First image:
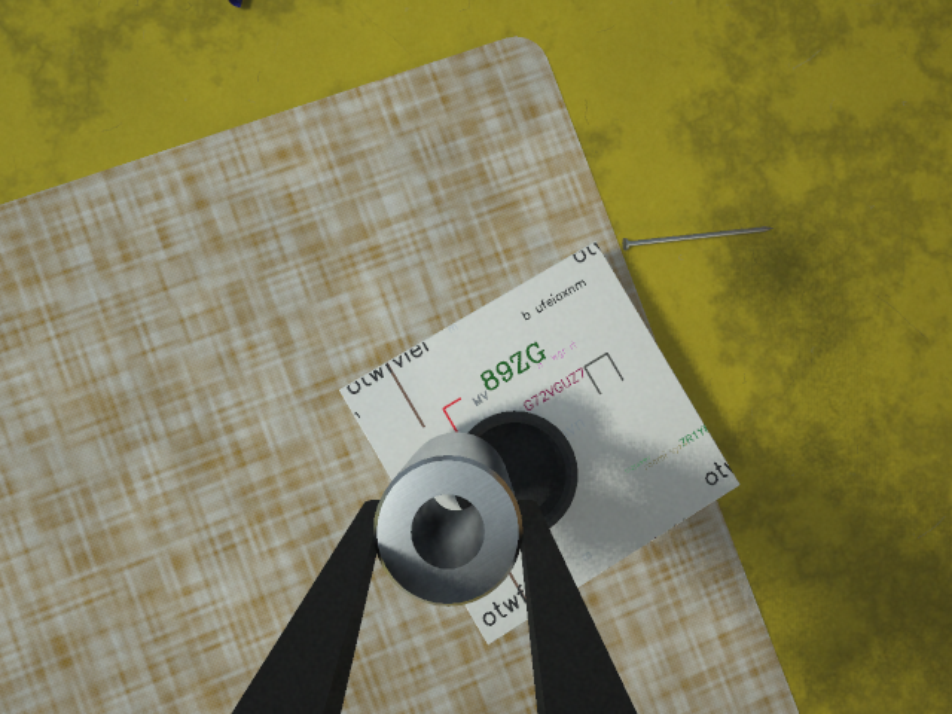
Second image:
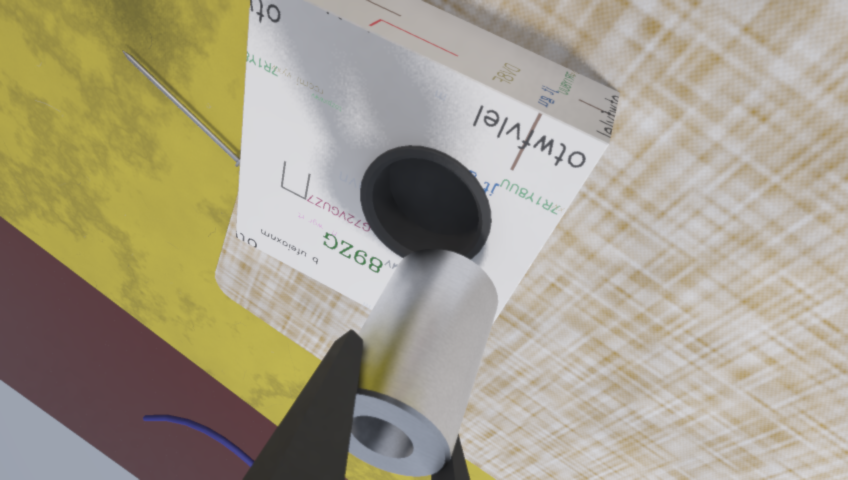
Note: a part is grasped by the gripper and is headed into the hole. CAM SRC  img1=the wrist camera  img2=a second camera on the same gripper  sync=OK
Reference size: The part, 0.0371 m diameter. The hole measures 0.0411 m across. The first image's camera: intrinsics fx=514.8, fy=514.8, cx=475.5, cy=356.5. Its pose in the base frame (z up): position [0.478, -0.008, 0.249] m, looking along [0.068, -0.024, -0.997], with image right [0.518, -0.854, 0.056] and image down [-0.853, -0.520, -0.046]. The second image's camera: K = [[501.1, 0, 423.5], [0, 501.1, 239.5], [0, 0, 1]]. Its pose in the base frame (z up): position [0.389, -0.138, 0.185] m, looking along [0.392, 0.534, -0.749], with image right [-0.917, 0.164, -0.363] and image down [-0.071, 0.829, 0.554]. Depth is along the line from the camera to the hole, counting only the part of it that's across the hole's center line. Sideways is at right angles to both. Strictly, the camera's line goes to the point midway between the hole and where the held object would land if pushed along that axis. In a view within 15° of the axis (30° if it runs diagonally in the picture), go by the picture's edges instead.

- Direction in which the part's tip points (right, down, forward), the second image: [0.33, -0.59, 0.74]
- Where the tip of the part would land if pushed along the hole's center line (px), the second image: (460, 261)
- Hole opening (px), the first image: (515, 475)
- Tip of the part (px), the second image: (444, 291)
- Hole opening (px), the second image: (422, 212)
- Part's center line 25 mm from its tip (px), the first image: (453, 501)

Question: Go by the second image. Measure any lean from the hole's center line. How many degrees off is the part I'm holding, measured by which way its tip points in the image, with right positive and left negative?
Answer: -3.0°
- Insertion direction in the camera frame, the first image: [-0.06, 0.05, 1.00]
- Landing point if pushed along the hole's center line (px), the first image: (455, 475)

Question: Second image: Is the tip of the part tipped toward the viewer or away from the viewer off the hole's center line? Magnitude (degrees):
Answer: 1.2° toward
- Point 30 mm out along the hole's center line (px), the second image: (386, 262)

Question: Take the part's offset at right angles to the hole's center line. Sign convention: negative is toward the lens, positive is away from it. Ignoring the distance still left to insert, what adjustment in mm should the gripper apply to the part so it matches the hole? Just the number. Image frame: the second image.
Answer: -10.0
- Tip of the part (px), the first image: (456, 484)

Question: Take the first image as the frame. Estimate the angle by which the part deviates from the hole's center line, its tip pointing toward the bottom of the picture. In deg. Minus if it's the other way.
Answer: -0.2
